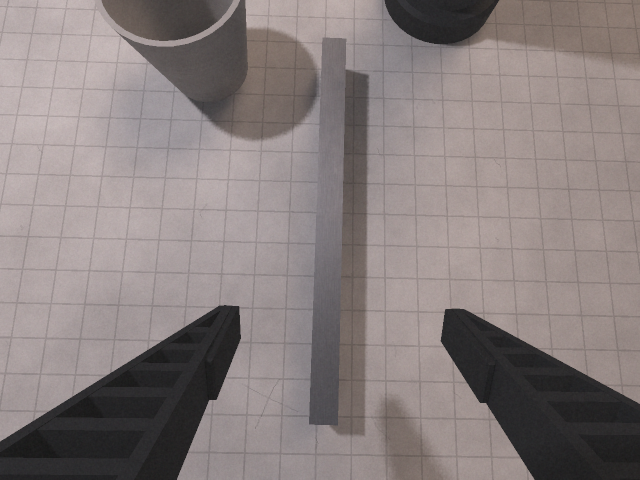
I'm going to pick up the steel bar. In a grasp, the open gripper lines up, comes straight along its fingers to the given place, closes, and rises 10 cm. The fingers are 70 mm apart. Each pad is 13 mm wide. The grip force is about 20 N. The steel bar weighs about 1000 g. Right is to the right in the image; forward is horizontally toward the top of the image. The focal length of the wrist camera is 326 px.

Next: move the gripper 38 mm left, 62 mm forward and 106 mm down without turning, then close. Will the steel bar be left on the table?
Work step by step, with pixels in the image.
Open fingertips: (223, 216) and (324, 218)
Their height above the table: 11 mm
Way in: a finger hits the steel bar at (328, 236).
Answer: Yes

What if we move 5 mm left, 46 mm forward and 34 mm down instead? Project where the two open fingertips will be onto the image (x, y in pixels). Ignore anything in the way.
(248, 215) and (397, 218)

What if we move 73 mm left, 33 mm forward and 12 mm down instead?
(63, 232) and (242, 235)
